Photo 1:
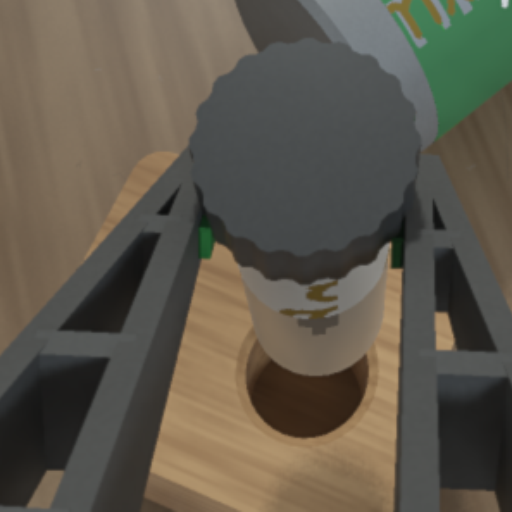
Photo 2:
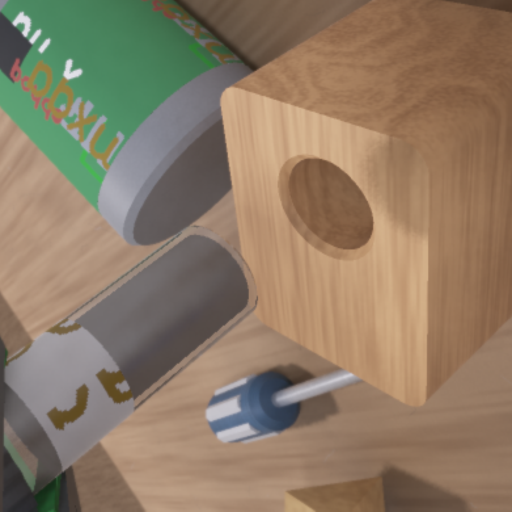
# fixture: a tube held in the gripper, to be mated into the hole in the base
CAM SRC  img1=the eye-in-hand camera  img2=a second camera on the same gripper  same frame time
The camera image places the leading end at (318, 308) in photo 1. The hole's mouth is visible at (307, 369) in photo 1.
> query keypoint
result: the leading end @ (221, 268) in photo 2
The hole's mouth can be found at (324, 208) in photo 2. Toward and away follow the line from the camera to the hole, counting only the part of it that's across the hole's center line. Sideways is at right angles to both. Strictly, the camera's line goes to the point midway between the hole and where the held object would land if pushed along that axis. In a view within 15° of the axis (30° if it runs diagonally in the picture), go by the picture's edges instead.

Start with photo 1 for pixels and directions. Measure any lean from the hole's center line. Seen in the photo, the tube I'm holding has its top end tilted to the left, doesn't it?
Yes

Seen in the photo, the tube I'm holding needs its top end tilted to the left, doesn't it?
No

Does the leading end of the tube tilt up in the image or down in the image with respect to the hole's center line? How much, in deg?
Down, 1°

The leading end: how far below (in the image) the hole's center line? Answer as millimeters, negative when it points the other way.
-4

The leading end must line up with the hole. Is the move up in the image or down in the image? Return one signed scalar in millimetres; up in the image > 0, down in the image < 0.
-4
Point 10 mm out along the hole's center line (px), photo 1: (308, 356)
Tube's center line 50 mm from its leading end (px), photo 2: (15, 429)
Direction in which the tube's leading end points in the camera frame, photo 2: [0.75, -0.51, 0.42]
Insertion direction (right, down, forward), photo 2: [0.75, -0.48, 0.44]
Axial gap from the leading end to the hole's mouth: 26 mm
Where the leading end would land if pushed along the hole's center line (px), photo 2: (309, 202)
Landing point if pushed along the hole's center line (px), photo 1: (316, 348)

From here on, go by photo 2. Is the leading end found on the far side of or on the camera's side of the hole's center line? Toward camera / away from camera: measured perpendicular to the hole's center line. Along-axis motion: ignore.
Far side

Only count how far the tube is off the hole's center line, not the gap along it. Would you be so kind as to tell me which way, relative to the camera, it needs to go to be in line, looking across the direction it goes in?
Toward the camera
